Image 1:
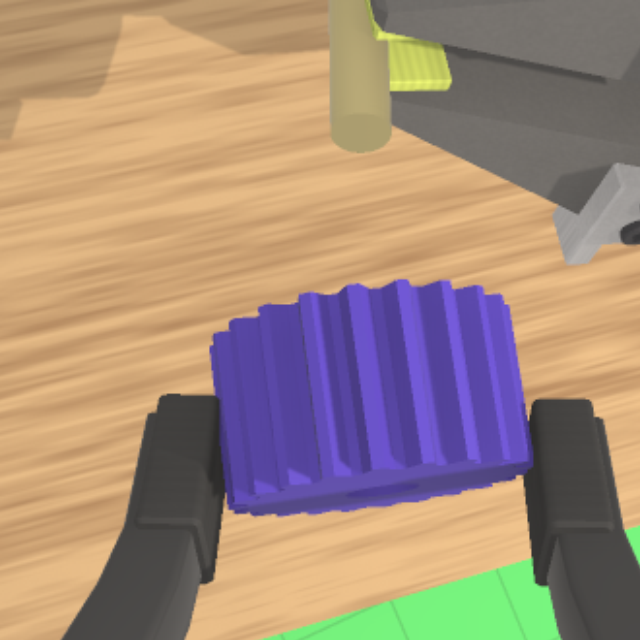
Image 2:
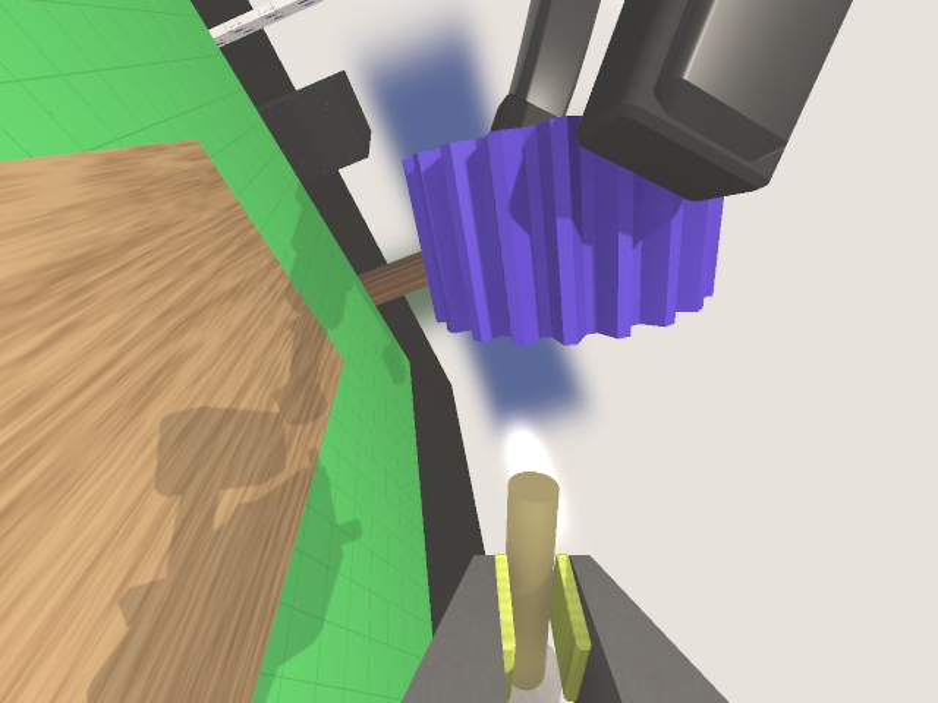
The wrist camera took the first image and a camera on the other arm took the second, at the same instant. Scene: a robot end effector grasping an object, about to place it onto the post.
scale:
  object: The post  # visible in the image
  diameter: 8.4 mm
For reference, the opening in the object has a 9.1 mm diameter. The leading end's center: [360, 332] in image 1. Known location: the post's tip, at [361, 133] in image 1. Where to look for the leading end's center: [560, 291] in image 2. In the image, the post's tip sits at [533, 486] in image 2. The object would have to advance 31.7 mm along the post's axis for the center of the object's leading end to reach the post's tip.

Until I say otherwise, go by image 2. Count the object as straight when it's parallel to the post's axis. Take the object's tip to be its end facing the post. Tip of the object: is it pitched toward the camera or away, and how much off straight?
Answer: Away, 10°

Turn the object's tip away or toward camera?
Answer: toward

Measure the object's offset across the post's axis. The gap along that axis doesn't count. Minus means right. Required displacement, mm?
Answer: 2 mm

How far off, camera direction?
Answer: 2 mm too far from the camera.

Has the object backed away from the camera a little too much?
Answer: Yes

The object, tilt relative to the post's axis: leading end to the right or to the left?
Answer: Right

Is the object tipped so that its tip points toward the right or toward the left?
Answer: Its tip points toward the right.
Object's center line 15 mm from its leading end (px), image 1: [377, 451]
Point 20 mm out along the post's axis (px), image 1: [364, 261]
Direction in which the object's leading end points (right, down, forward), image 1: [-0.14, -0.98, 0.15]
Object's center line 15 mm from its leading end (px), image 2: [553, 177]
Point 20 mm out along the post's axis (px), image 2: [539, 371]
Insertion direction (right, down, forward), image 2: [0.00, 0.96, 0.28]
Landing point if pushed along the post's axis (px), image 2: [547, 481]
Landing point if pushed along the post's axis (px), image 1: [355, 120]
